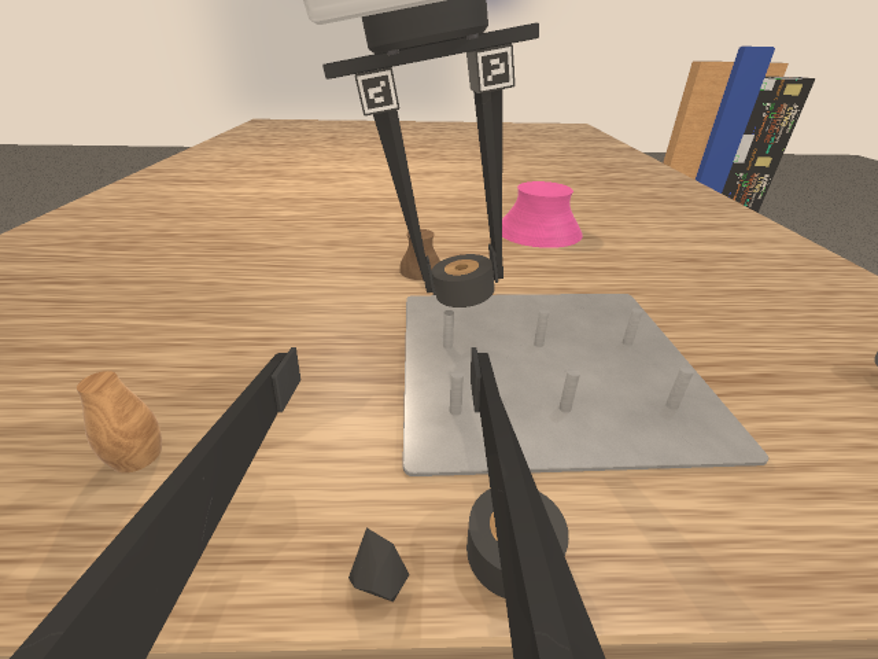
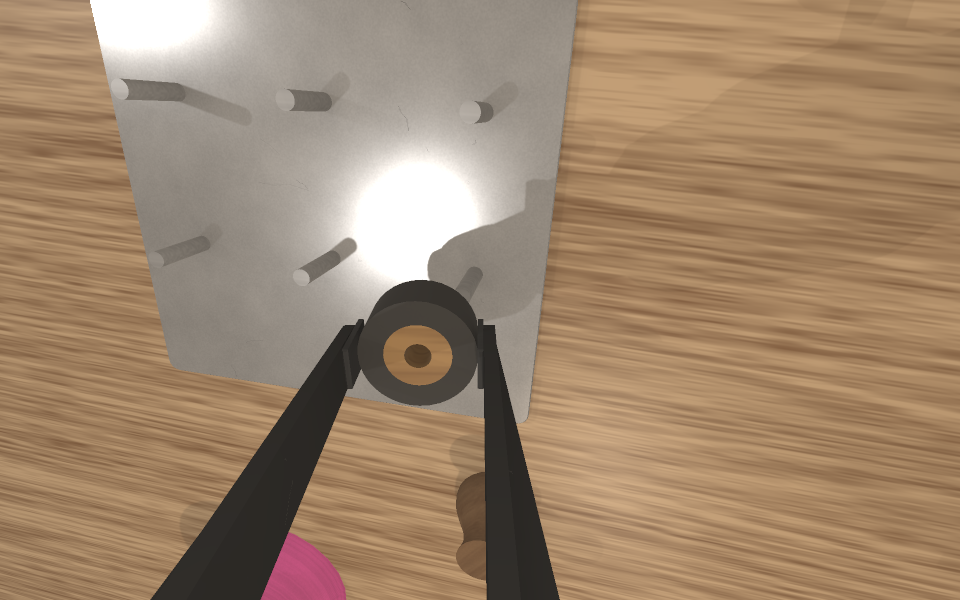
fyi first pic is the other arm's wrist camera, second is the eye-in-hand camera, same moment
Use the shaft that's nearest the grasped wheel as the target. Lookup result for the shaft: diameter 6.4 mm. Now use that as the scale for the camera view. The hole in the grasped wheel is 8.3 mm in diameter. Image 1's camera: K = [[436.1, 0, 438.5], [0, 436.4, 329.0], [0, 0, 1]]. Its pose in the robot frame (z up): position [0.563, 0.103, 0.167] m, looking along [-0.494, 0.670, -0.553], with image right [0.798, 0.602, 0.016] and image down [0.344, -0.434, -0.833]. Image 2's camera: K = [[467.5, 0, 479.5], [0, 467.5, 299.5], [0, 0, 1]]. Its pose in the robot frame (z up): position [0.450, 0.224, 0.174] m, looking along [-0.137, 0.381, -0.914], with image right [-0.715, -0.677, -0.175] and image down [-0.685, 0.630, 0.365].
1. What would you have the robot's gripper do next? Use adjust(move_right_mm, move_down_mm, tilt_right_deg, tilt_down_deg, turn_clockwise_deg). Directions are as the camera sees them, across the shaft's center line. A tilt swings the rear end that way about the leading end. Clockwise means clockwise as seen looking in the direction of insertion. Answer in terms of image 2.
adjust(11.2, -9.2, -10, -2, 0)
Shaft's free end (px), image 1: (449, 312)
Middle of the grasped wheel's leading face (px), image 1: (465, 293)
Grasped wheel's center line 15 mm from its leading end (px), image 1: (462, 271)
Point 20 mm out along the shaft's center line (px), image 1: (450, 283)
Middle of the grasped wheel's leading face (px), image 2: (424, 329)
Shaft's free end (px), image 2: (461, 297)
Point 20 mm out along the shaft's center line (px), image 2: (447, 321)
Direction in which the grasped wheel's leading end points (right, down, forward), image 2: [0.00, -0.40, 0.92]
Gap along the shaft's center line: 8.1 mm
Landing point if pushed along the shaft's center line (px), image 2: (430, 319)
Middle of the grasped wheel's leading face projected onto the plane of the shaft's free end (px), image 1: (464, 304)
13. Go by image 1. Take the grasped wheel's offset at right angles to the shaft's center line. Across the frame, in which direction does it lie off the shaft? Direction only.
right
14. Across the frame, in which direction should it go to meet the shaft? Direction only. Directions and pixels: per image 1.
left
